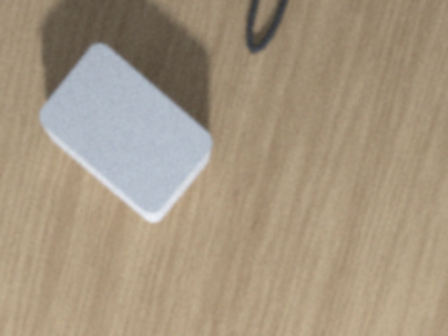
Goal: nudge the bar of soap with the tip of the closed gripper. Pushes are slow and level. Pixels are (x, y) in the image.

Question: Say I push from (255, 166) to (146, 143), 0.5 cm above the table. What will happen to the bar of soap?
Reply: It slides along with almost no turn.
